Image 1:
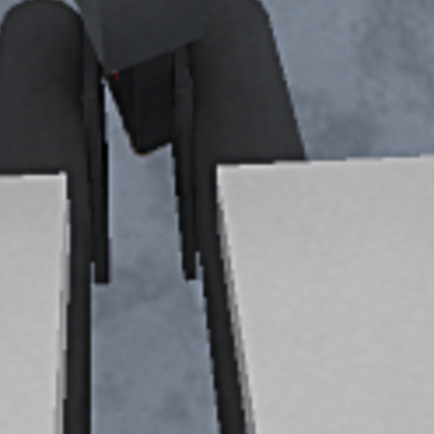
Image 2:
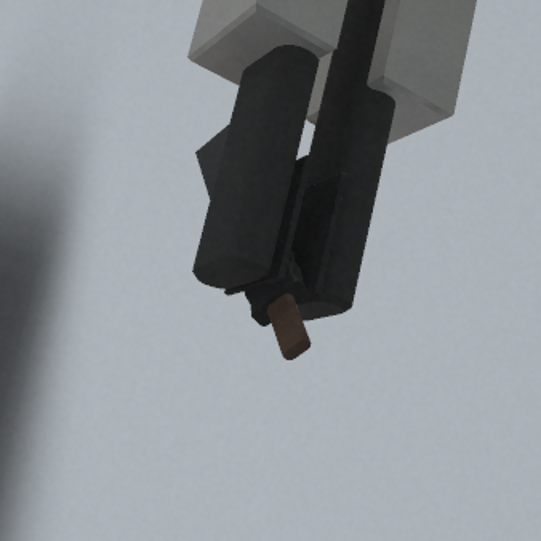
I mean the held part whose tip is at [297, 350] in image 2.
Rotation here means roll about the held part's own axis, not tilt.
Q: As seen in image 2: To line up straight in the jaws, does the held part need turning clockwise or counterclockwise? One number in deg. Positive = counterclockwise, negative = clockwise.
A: 19.6
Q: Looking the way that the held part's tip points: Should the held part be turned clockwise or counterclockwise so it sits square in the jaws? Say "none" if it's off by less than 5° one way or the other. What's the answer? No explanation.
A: clockwise
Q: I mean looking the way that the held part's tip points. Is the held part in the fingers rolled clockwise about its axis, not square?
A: no
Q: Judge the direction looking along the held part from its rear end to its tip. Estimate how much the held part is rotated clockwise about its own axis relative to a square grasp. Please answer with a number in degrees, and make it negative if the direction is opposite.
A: -19.6
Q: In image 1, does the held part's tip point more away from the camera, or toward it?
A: away
